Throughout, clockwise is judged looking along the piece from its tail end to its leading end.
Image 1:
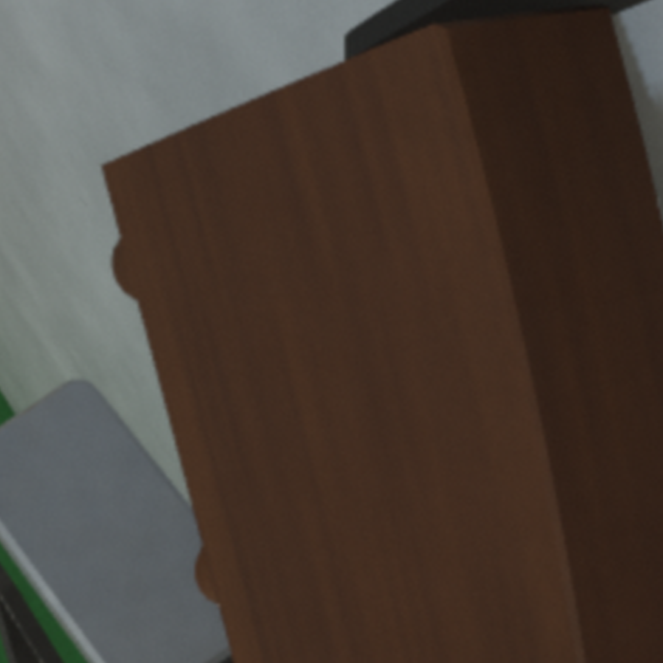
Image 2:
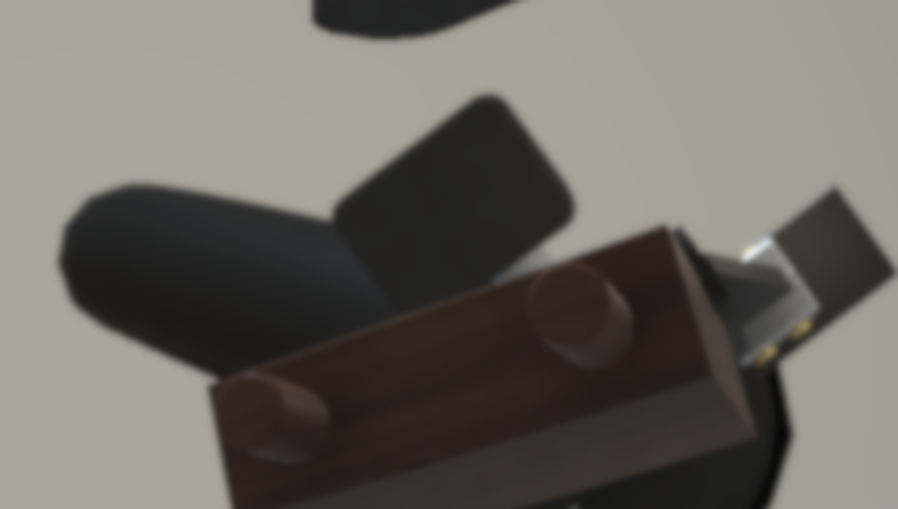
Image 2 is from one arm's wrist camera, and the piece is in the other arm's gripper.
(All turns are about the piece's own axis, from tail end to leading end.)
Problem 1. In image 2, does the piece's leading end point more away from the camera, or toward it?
Toward
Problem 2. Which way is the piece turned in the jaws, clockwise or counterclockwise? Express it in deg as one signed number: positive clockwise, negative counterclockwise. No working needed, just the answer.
-17.8
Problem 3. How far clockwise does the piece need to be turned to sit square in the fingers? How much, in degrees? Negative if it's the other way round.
+17.8
